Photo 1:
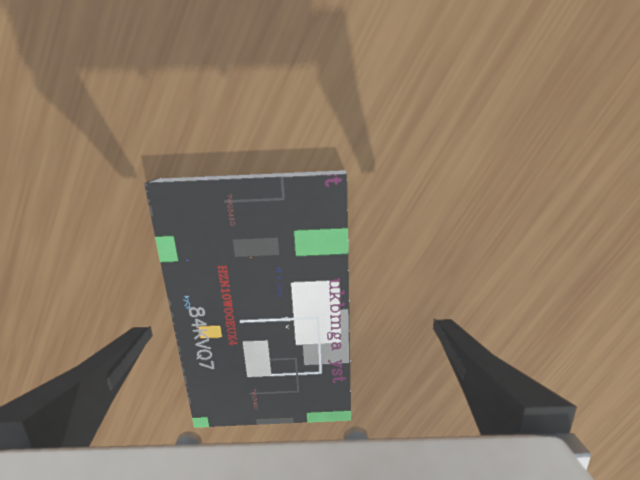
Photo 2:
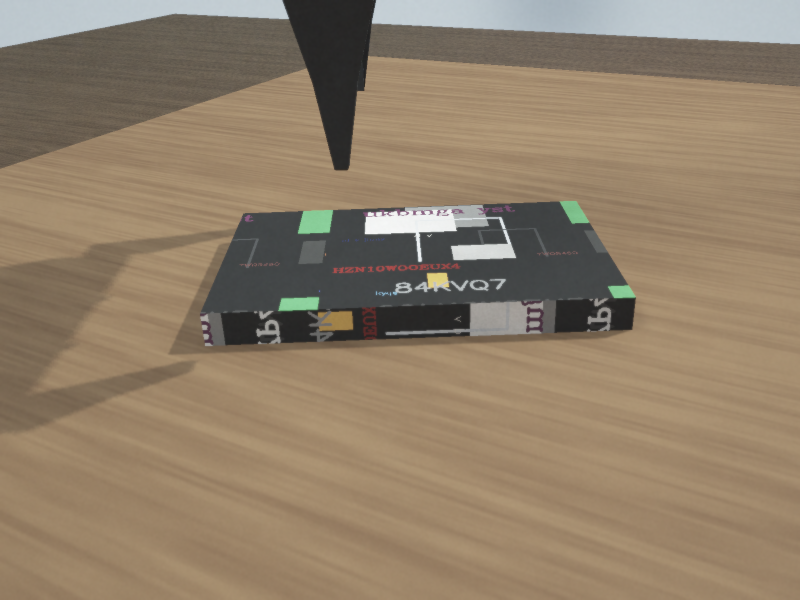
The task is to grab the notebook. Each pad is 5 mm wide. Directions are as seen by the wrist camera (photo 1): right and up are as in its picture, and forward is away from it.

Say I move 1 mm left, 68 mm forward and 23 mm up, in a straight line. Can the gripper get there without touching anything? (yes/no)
no

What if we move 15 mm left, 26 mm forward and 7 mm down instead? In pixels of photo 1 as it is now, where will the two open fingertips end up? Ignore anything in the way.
(147, 332) and (382, 326)

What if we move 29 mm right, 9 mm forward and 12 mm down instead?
(232, 354) and (495, 347)

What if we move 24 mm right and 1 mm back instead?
(214, 331) and (497, 324)

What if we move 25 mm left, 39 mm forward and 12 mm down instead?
(140, 333) and (357, 327)
